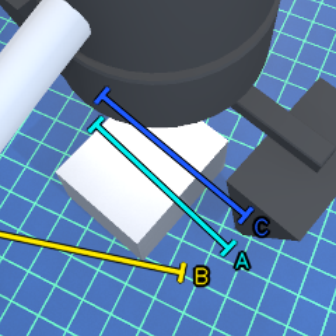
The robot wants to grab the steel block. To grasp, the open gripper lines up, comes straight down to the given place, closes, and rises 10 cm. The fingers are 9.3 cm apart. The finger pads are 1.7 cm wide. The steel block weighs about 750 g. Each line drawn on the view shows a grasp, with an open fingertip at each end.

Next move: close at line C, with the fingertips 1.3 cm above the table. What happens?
It's held firmly, and lifts cleanly.
